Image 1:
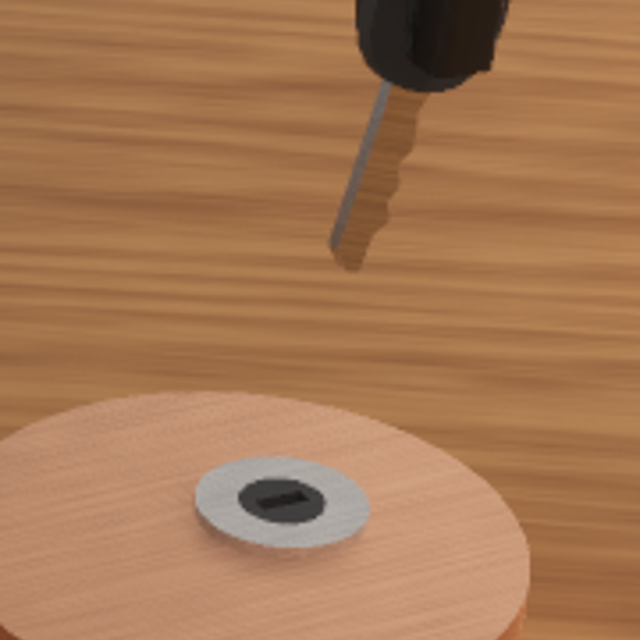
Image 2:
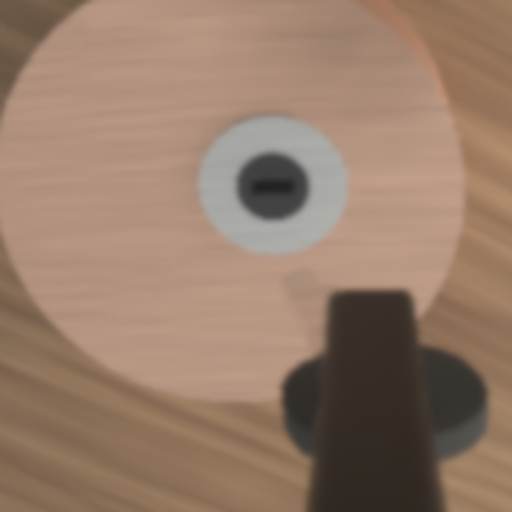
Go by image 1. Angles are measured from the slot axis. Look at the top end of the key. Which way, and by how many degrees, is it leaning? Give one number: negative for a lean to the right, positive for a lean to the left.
-12°

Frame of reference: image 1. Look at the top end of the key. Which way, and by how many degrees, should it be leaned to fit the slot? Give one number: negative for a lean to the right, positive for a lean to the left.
+12°

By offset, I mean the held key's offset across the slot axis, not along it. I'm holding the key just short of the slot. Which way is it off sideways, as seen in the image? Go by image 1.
Right.

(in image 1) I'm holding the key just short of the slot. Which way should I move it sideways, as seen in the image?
Left.

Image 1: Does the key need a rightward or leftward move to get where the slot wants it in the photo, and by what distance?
Leftward, 6 mm

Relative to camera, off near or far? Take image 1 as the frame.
Far

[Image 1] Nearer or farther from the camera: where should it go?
nearer

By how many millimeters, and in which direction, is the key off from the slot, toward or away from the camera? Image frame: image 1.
4 mm away from the camera

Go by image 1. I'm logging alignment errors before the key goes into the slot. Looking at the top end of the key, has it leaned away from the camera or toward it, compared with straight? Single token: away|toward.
away
